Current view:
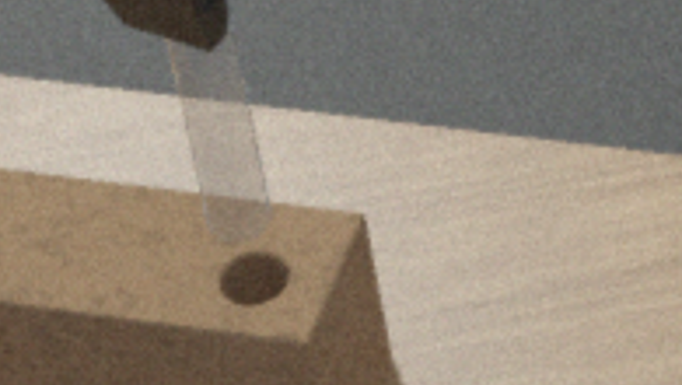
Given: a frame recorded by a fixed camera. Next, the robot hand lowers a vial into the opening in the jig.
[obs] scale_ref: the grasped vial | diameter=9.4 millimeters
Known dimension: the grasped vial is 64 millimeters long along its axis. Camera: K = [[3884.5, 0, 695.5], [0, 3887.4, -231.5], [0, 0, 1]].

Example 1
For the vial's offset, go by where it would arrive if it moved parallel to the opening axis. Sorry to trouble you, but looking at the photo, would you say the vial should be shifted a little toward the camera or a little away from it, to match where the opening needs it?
away
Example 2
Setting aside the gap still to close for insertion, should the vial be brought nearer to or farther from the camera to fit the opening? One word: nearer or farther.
farther
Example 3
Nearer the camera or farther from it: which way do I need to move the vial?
Farther from it.
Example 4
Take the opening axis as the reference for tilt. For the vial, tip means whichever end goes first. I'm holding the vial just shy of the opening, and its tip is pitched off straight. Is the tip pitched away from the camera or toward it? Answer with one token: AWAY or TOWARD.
AWAY
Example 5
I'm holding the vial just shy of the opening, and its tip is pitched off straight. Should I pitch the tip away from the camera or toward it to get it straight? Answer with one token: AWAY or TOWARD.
TOWARD
